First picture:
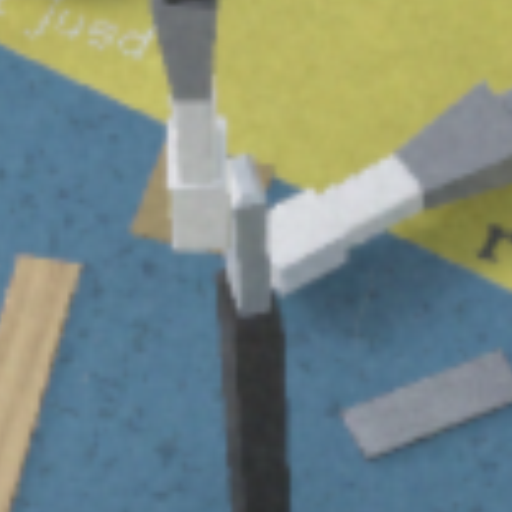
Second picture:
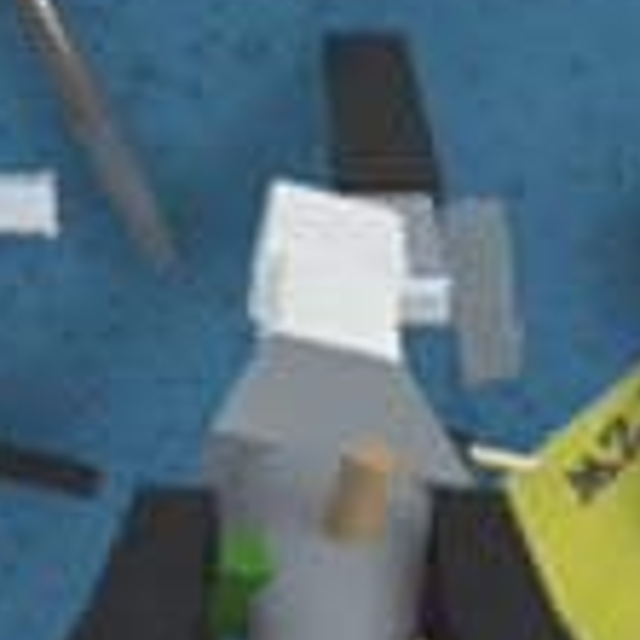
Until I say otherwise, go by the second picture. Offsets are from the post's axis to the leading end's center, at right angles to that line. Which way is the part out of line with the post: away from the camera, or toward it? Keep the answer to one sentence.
It is out of line toward the camera.
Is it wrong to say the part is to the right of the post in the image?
Yes
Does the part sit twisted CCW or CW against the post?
It sits twisted 14° CW.
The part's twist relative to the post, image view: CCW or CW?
CW
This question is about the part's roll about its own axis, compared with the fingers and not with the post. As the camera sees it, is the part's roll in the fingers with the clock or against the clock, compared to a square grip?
with the clock
